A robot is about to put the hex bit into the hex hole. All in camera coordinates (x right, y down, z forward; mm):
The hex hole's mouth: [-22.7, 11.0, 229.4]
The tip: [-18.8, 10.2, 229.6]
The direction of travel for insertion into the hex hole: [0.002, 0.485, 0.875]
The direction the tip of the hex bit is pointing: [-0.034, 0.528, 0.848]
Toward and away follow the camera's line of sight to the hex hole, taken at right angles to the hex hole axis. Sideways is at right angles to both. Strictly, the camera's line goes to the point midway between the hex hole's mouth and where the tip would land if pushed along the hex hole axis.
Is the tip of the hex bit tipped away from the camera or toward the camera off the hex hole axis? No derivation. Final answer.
toward

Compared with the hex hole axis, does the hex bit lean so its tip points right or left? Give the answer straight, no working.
left

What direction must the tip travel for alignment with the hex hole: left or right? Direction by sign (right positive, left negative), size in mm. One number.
-4.0
